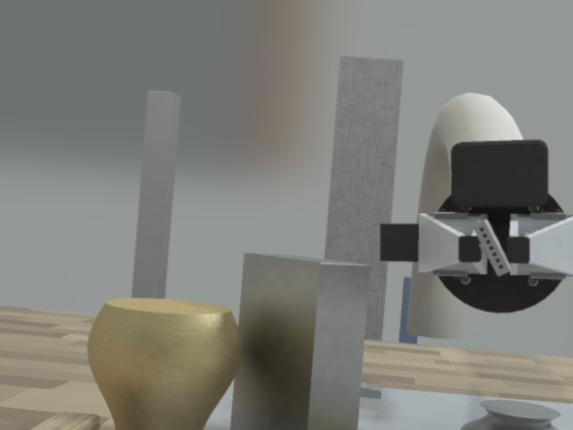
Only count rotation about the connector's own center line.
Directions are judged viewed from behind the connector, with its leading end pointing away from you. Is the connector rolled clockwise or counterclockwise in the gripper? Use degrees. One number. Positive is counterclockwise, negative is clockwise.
-27
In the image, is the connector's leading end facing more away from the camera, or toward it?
Toward
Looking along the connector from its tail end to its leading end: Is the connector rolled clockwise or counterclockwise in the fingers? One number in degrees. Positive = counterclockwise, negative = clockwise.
-27
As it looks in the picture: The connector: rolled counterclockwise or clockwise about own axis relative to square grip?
Counterclockwise
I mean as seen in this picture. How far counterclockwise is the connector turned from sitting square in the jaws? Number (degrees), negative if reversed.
27
